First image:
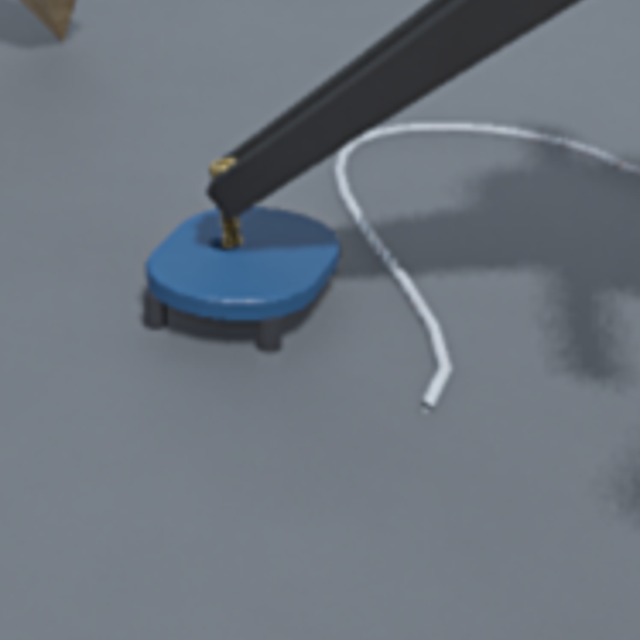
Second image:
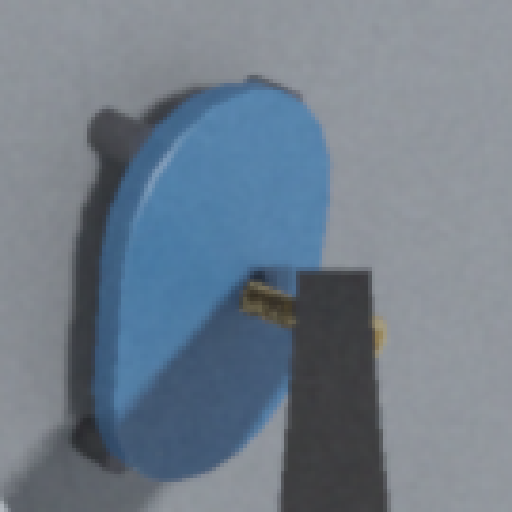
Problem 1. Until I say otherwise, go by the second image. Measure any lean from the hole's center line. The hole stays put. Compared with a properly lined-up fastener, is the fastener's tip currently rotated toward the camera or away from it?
The tip is rotated 6° toward the camera.
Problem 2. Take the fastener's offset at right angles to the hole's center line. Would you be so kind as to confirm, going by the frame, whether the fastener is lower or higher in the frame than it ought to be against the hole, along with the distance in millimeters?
Lower, 1.1 mm
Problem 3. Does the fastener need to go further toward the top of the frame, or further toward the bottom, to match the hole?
Further toward the top
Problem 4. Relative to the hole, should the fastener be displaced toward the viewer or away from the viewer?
Away from the viewer
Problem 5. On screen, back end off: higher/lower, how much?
Higher, 6°
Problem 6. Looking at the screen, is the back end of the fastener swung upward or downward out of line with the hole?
upward
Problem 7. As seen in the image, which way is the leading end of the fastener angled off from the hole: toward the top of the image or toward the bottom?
bottom
